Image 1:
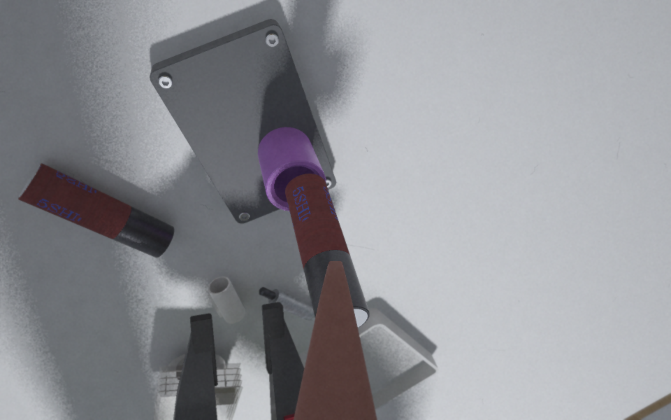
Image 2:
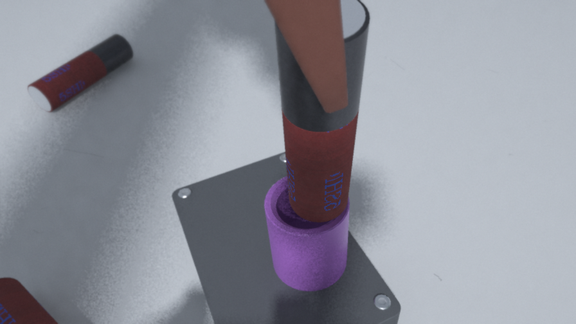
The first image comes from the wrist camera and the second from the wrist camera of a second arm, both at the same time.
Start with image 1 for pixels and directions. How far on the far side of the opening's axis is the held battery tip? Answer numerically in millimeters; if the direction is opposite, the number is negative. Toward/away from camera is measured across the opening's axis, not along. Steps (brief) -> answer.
Image 1: leading end at (305, 188), opening at (296, 187)
Image 2: leading end at (318, 197), opening at (306, 200)
Let g be the gap along the axis, d the offset away from image 1's camera, and s the offset to the right in image 1
s ≈ 3.5 mm
In image 1 it looks 1.8 mm out along the axis: 0.58 g + 0.81 d - 0.01 s = 1.8
In image 2 it looks 1.1 mm out along the axis: 0.66 g - 0.71 d + 0.26 s = 1.1
Solving: g = 1.5 mm, d = 1.2 mm
=> 1.2
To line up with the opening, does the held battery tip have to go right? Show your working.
Leading end at (305, 188), opening at (296, 187)
Gap along the axis ≈ 1.5 mm
Pushed straight in, it lands at (305, 186)
Its miss has a component of 8.0 px right
Scale that way ≈ 2.29 px/mm
Offset = 8.0 / 2.29 = 3.5 mm
=> no
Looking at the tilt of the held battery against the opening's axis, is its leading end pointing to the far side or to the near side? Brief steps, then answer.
If it were straight, the held battery would be seen about 36° from end-on
It's seen about 46° from end-on
Its rear end leans 46 - 36 = 10° to the far side, so its leading end points to the near side
=> near side
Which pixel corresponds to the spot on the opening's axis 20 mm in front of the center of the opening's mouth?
(306, 215)
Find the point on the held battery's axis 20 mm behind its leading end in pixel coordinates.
(315, 222)
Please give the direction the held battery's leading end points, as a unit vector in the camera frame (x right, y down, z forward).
[-0.24, -0.72, 0.65]
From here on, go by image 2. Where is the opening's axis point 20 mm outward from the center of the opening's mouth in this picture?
(304, 153)
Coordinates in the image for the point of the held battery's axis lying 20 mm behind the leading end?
(319, 157)
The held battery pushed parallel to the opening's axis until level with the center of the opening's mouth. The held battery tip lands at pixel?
(318, 200)
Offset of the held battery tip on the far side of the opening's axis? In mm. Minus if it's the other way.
0.1
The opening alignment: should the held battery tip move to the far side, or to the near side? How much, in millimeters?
0.1 mm to the near side
